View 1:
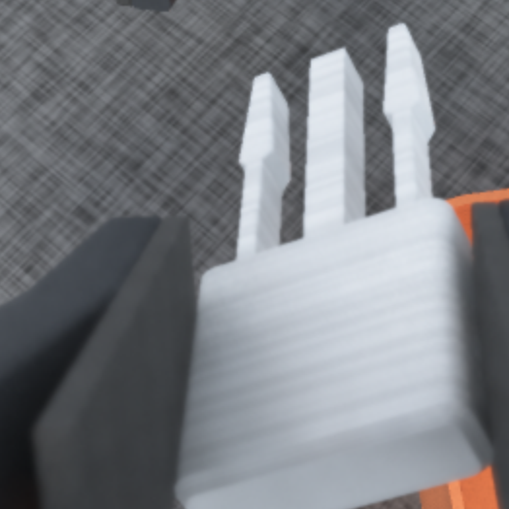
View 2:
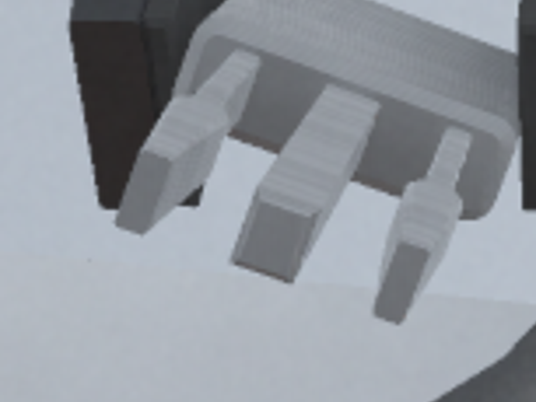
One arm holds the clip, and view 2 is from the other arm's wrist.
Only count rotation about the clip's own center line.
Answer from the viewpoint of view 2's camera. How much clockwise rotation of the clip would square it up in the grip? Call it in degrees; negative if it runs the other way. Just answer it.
-20
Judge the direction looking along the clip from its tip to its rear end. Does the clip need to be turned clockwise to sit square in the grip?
no
